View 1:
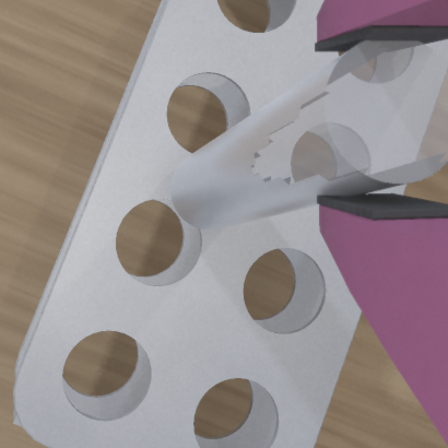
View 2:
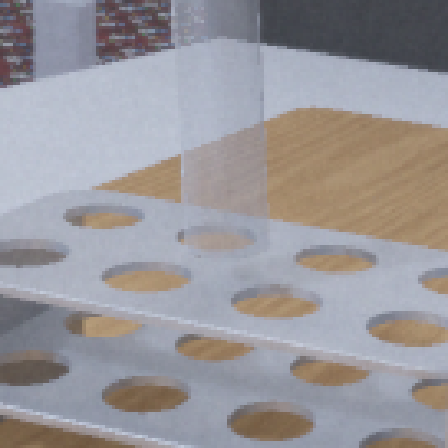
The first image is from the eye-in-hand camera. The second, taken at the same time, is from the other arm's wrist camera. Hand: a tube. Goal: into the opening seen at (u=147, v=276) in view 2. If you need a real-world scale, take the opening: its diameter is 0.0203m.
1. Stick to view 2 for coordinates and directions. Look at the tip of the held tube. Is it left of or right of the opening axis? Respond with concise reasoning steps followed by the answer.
Leading end at (228, 249), opening at (147, 276)
Gap along the axis ≈ 8.1 mm
Pushed straight in, it lands at (227, 282)
Its miss has a component of 80.0 px right
Scale that way ≈ 4.52 px/mm
Offset = 80.0 / 4.52 = 17.7 mm
Answer: Right
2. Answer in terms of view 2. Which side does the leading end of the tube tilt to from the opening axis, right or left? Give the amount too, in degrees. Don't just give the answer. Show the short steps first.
Leading end at (228, 249)
50 mm back along its center line: (216, 31)
If it were straight, that would be at (233, 33)
The difference has a component of 16.7 px left
At about 4.74 px/mm, that's 16.7 / 4.74 = 3.5 mm
Its rear end leans asin(3.5 / 50) = 4° that way, so its leading end points right
Answer: Right, 4 degrees
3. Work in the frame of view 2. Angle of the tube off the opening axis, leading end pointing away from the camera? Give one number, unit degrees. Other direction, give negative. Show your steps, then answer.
If it were straight, the tube would be seen about 70° from end-on
It's seen about 72° from end-on
Its rear end leans 72 - 70 = 2° farther from the camera, so its leading end points closer to the camera
Answer: -2
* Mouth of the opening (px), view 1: (209, 114)
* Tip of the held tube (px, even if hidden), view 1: (209, 190)
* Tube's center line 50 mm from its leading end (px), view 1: (261, 167)
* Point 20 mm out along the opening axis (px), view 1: (224, 107)
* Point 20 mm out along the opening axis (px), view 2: (148, 193)
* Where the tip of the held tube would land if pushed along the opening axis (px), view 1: (203, 190)
